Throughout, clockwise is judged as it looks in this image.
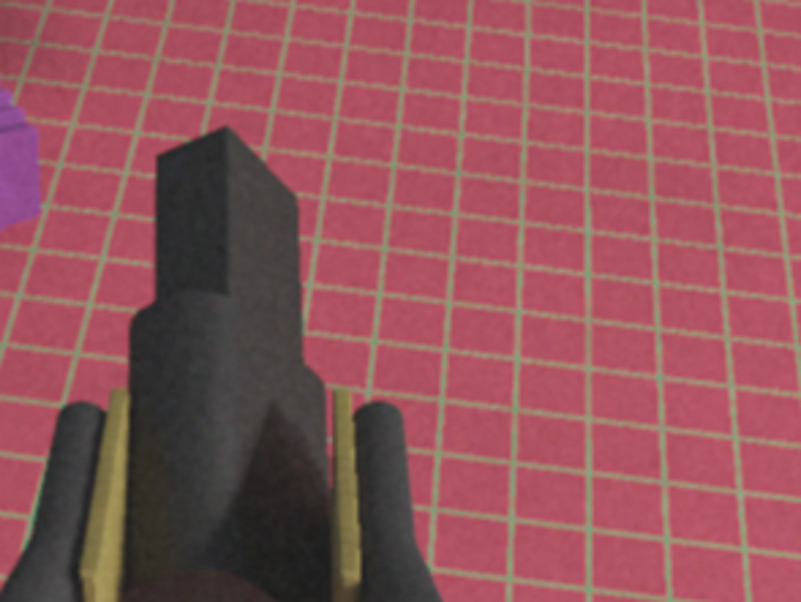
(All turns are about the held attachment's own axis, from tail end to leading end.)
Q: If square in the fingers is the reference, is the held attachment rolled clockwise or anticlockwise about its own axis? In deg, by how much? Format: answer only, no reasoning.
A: Anticlockwise, 31°
